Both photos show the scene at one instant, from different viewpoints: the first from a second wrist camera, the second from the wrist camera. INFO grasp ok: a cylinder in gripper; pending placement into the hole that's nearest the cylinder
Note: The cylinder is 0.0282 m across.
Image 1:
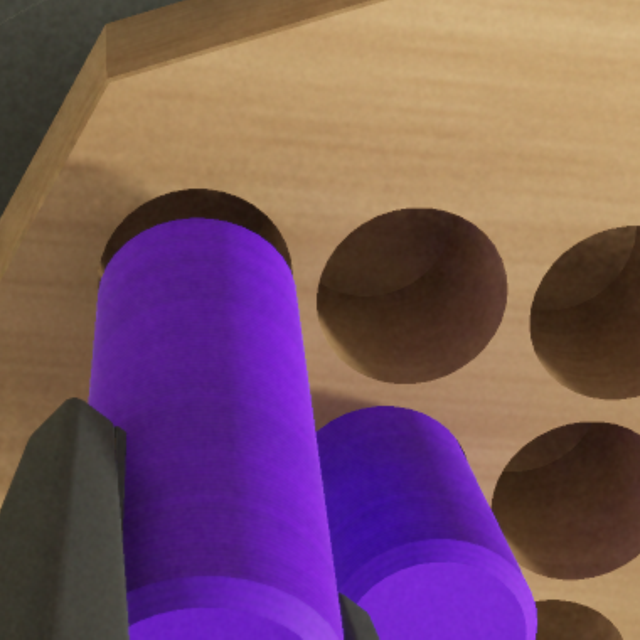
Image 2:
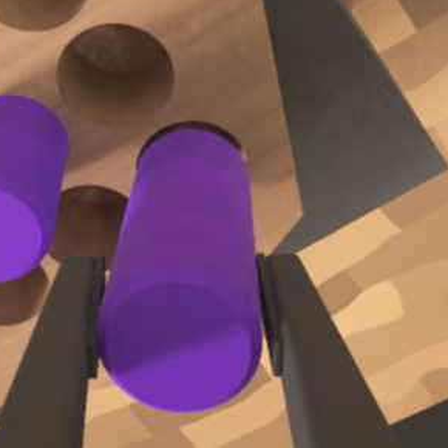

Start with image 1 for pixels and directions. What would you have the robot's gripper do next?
Swing the cylinder's rear end 5° to the right and 10° toward the viewer, pivoting on its tip. Then push it straight in.
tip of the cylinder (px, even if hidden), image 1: [196, 294]
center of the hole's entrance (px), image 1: [195, 280]
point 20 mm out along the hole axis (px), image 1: [206, 342]
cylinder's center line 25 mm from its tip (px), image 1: [199, 409]
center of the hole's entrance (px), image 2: [191, 169]
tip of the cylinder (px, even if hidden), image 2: [192, 179]
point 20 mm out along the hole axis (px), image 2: [195, 217]
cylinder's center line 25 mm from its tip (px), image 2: [188, 226]
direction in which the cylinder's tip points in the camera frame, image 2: [0.08, -0.23, 0.97]
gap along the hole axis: 4.7 mm
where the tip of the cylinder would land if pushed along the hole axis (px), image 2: [191, 168]
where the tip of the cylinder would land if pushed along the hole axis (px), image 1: [194, 280]
